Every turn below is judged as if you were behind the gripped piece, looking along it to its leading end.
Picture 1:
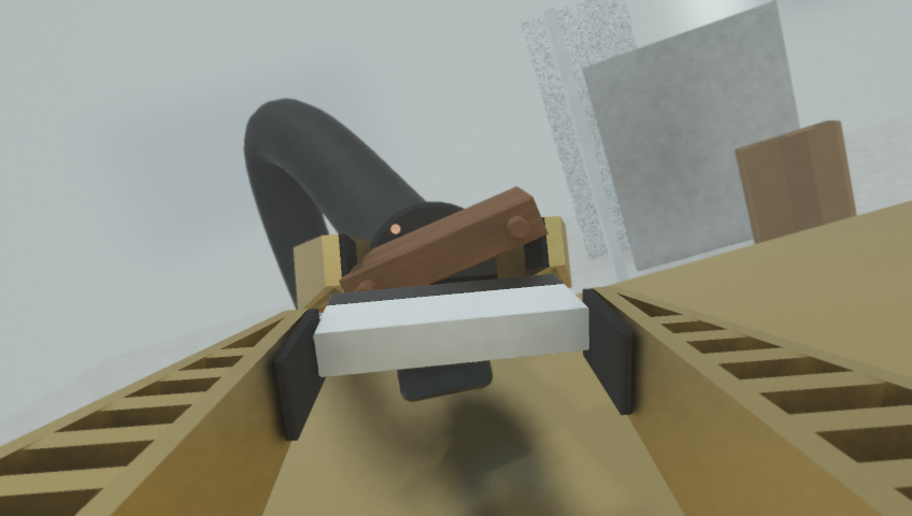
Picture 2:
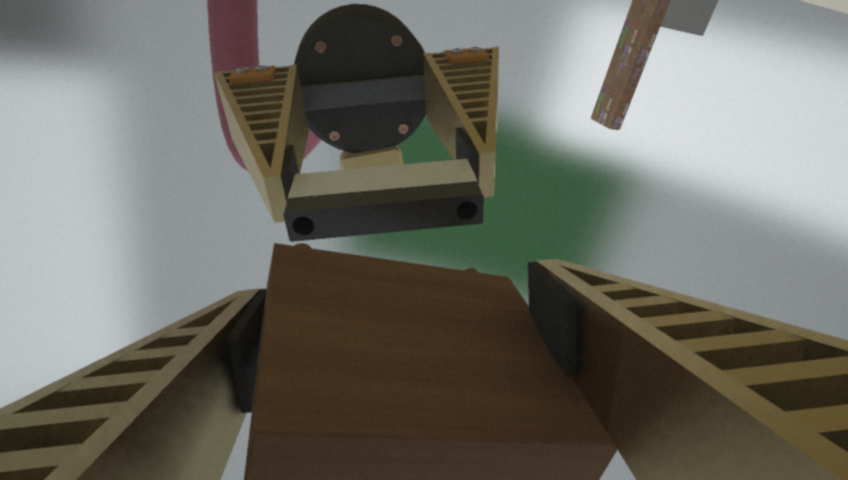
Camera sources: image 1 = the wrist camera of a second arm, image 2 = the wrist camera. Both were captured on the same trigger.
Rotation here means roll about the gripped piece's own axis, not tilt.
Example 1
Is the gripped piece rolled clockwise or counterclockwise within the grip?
Clockwise
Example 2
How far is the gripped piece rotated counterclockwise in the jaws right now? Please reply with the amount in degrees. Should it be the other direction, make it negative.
-19.6
